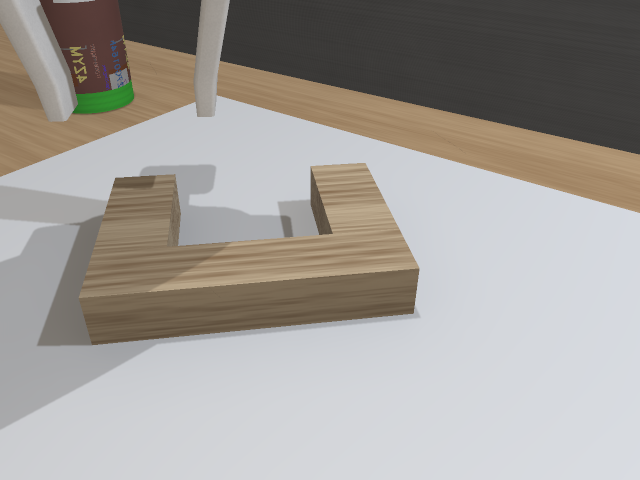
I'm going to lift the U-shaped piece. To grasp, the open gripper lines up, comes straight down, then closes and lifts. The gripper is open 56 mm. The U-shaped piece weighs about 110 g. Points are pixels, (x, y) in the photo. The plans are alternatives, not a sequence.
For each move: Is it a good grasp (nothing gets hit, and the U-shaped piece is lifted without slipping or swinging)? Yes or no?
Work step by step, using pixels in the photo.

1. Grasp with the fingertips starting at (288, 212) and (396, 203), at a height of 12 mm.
Way in: clear.
The fingers overlap it by 12 mm from their tips.
Width at the pads: 29 mm
Once gripped, the pads press on it head-on.
Weight: about 110 g
Center of mass: (251, 250), 59 mm horizontally from the middle of where it's gripped
The pads can hold that.
Answer: Yes

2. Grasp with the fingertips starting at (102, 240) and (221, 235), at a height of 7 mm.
Way in: clear.
The fingers overlap it by 17 mm from their tips.
Width at the pads: 29 mm
Once gripped, the pads press on it head-on.
Weight: about 110 g
Center of mass: (251, 250), 55 mm horizontally from the middle of where it's gripped
The pads can hold that.
Answer: Yes

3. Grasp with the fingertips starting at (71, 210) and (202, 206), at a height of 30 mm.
Way in: clear.
Between the pads: nothing. They close 7 mm short of it.
Answer: No
